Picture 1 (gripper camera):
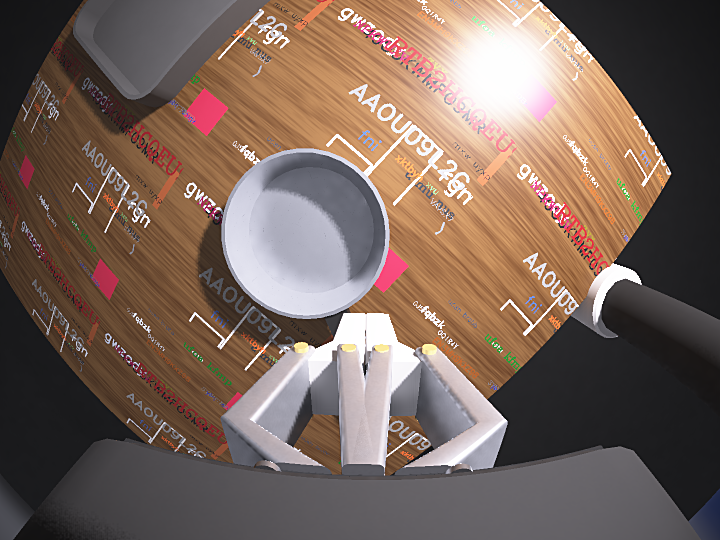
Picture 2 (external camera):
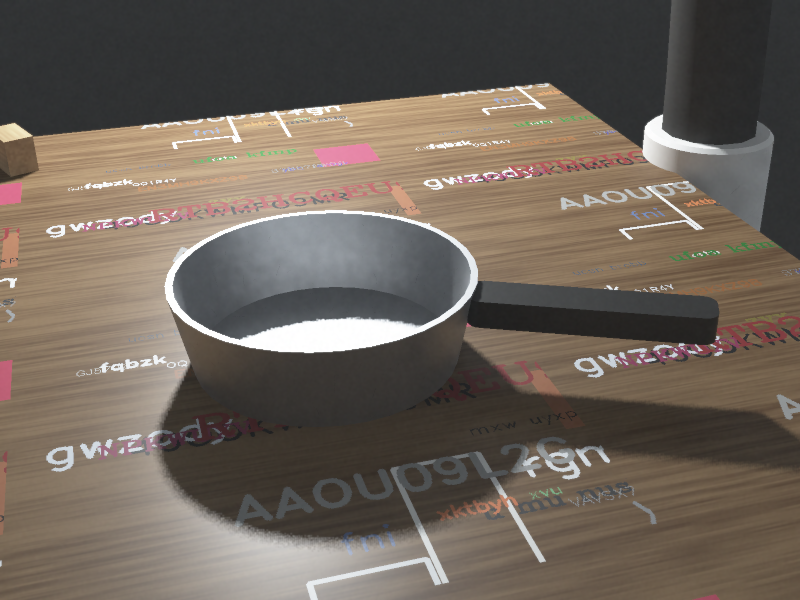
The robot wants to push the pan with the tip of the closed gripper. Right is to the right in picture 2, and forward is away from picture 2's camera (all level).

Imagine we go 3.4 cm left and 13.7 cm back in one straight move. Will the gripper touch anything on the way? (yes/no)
no
